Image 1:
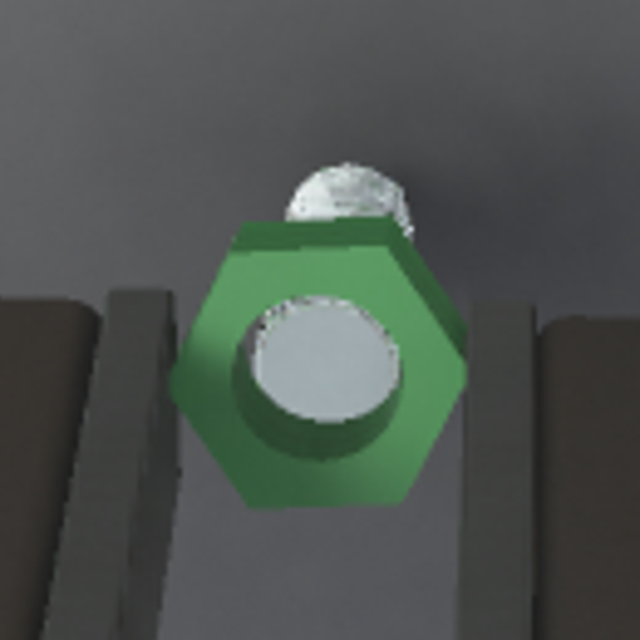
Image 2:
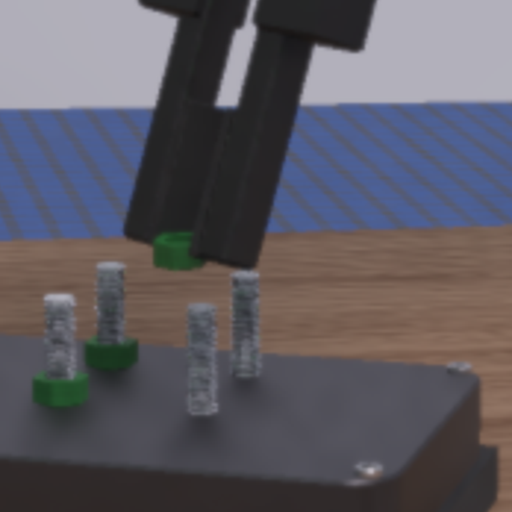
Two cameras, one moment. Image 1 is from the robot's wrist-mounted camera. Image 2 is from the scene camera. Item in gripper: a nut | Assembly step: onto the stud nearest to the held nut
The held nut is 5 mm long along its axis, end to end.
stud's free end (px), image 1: (325, 371)
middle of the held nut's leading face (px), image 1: (327, 341)
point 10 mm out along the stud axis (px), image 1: (310, 457)
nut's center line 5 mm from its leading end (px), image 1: (316, 378)
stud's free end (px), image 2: (201, 306)
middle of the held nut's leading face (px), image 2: (182, 264)
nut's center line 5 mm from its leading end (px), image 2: (181, 239)
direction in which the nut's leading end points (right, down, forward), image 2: [-0.01, 0.96, 0.28]
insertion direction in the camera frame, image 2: [-0.04, 0.97, 0.23]
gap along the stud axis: 9 mm
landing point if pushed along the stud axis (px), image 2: (182, 309)
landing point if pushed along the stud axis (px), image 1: (339, 271)
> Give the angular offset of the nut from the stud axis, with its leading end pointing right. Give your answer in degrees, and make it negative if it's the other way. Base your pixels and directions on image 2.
+2
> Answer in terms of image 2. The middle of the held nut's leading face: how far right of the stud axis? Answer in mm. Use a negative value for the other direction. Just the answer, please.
-4
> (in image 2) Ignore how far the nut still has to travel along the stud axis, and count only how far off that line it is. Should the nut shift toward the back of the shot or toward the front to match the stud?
Toward the back
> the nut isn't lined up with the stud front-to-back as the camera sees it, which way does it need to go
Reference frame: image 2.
back, away from the camera
